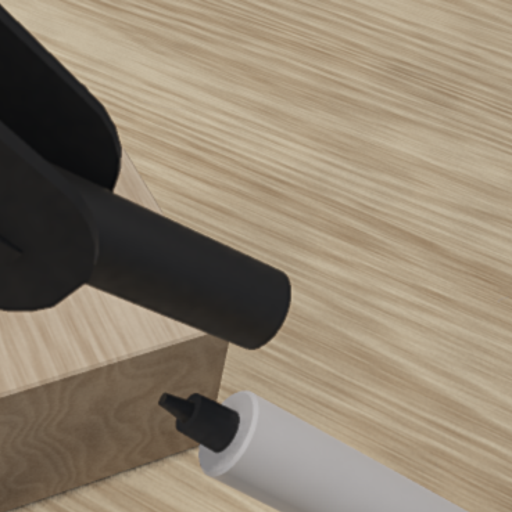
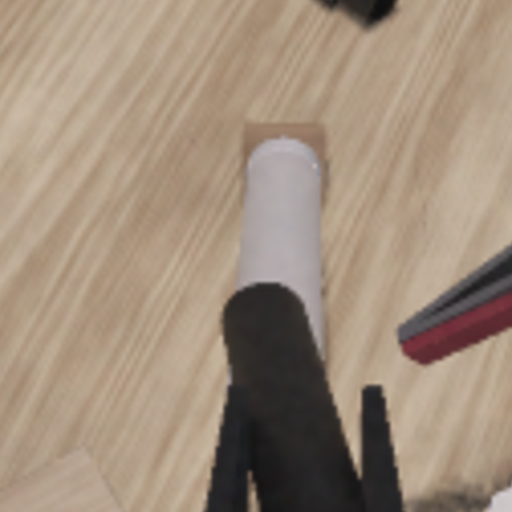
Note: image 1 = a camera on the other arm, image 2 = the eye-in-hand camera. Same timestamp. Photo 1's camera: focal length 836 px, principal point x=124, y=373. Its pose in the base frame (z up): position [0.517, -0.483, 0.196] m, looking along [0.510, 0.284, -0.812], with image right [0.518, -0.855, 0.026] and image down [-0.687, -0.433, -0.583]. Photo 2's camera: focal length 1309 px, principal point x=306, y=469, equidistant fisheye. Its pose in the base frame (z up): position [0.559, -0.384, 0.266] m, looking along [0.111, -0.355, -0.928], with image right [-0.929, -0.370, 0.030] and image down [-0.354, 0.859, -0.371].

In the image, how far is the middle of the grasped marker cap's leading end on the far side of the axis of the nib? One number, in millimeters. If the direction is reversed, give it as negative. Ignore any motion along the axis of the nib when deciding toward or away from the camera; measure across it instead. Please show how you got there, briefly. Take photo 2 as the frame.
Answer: Photo 2: leading end at x=263, y=318, nib at x=271, y=468
Photo 1: leading end at x=264, y=310, nib at x=162, y=398
Let g be the gap along the axis, d the offset away from photo 2's camera, and s the offset to the right in photo 2
s ≈ -2.2 mm
In photo 2 it looks -20.3 mm out along the axis: 0.61 g + 0.79 d + 0.01 s = -20.3
In photo 1 it looks -6.8 mm out along the axis: 0.92 g + 0.31 d - 0.23 s = -6.8
Solving: g = 1.0 mm, d = -26.4 mm
Answer: -26.4
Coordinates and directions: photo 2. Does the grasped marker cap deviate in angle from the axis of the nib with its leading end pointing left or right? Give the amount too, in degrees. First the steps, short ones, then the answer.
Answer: Leading end at x=263, y=318
30 mm back along its center line: x=297, y=448
If it were straight, that would be at x=255, y=450
The difference has a component of 41.6 px right
At about 8.44 px/mm, that's 41.6 / 8.44 = 4.9 mm
Its rear end leans asin(4.9 / 30) = 9° that way, so its leading end points left
Answer: 9 degrees left
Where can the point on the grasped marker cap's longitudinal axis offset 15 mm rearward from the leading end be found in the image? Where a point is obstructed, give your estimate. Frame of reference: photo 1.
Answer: x=175, y=271
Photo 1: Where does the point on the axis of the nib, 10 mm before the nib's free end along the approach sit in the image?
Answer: x=110, y=371
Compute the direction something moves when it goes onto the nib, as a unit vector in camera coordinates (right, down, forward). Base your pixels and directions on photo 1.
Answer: [0.83, 0.44, 0.34]
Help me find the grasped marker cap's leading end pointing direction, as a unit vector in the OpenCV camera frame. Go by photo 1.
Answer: [0.85, 0.30, 0.43]
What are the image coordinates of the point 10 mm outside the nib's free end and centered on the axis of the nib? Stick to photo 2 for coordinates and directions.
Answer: x=270, y=510
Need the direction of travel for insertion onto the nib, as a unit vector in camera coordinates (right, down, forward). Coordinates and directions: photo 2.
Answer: [0.00, -0.61, 0.79]
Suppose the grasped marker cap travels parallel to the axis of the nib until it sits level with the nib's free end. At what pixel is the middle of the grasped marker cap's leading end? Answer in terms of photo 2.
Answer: x=263, y=314
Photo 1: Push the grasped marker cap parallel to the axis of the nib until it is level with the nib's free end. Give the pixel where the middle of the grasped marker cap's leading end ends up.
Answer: x=270, y=313
